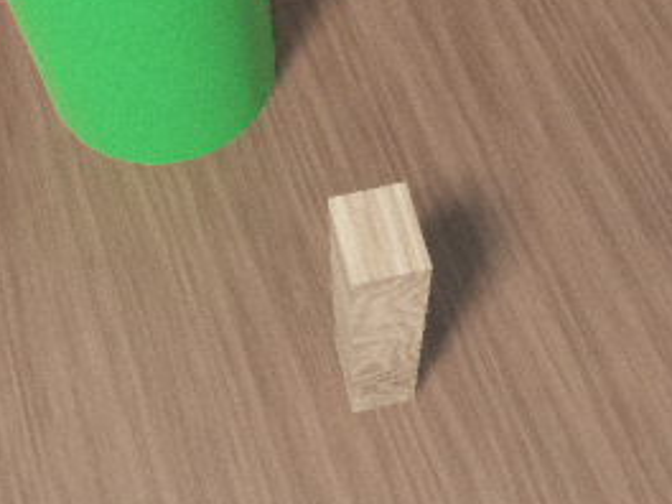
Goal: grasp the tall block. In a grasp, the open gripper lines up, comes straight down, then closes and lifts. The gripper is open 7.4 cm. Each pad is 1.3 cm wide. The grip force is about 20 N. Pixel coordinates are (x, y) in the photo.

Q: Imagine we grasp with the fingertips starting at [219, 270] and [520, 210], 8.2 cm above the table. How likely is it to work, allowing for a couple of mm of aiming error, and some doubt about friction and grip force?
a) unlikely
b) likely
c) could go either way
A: b
